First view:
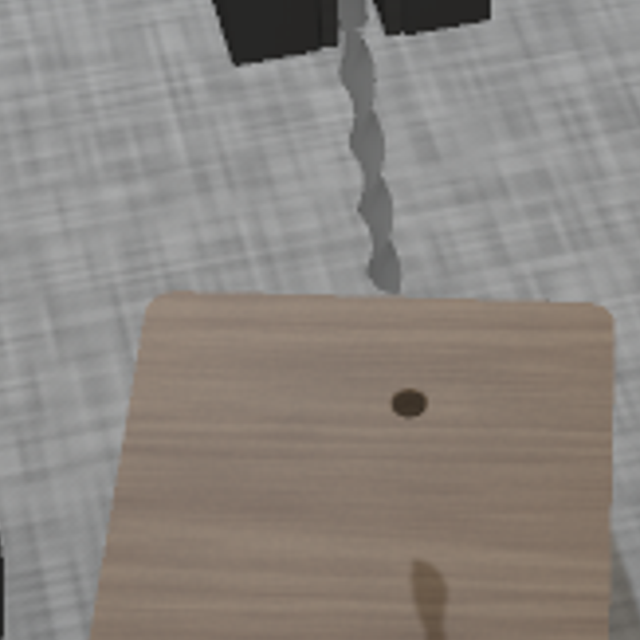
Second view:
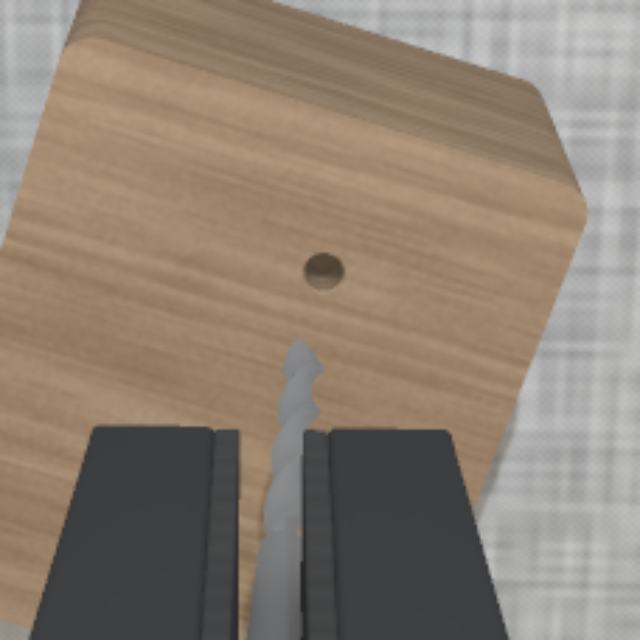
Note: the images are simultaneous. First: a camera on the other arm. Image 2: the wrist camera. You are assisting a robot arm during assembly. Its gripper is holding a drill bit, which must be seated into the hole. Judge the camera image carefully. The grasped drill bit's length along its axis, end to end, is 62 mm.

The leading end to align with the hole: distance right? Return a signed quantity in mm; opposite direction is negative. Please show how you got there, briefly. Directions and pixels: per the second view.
Leading end at (305, 356), hole at (323, 273)
Gap along the axis ≈ 18.2 mm
Pushed straight in, it lands at (303, 273)
Its miss has a component of 20.4 px left
Scale that way ≈ 10.76 px/mm
Offset = 20.4 / 10.76 = 1.9 mm
=> 1.9

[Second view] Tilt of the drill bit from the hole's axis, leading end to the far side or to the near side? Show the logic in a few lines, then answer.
Leading end at (305, 356)
30 mm back along its center line: (286, 523)
If it were straight, that would be at (311, 534)
The difference has a component of 12.2 px to the near side
At about 12.72 px/mm, that's 12.2 / 12.72 = 1.0 mm
Its rear end leans asin(1.0 / 30) = 2° that way, so its leading end points to the far side
=> far side

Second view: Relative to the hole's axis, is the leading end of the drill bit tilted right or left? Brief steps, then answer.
Leading end at (305, 356)
30 mm back along its center line: (286, 523)
If it were straight, that would be at (311, 534)
The difference has a component of 23.7 px left
At about 14.19 px/mm, that's 23.7 / 14.19 = 1.7 mm
Its rear end leans asin(1.7 / 30) = 3° that way, so its leading end points right
=> right
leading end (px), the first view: (386, 285)
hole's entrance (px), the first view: (409, 403)
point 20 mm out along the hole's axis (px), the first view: (403, 269)
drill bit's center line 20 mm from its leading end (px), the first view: (365, 136)
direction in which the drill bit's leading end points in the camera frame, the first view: [0.06, 0.67, 0.74]
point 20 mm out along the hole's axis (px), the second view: (328, 364)
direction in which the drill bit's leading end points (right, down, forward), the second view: [0.08, -0.25, 0.96]
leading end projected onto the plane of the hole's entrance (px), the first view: (391, 407)
